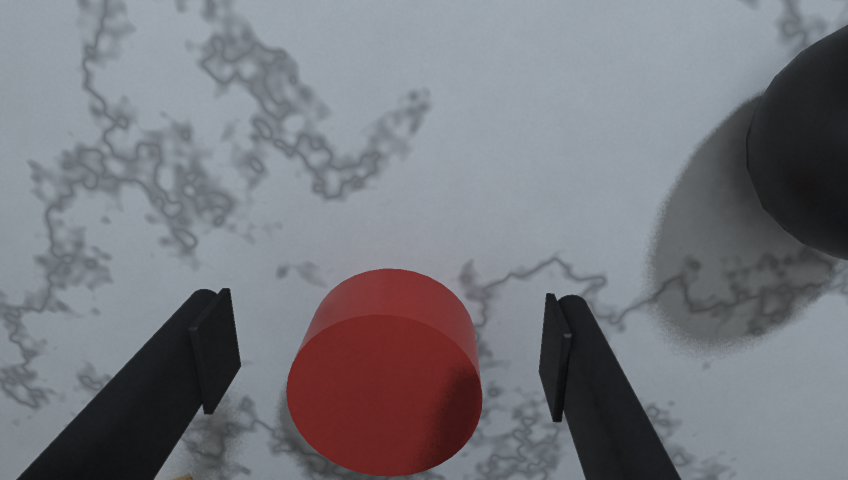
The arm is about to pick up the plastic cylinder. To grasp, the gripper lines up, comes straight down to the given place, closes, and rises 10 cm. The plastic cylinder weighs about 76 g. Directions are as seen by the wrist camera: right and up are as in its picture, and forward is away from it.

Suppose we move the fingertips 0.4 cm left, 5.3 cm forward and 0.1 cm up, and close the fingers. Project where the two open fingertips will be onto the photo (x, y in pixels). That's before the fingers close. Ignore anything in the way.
[286, 296] and [491, 299]

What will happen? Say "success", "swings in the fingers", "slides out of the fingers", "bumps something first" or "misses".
slides out of the fingers

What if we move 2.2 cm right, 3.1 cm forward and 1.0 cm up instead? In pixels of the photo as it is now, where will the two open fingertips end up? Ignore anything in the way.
[362, 270] and [600, 274]

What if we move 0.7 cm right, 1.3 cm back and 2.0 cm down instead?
[247, 449] and [595, 458]

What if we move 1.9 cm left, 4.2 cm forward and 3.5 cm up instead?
[222, 178] and [442, 181]

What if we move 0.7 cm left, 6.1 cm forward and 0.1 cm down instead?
[281, 300] and [475, 303]
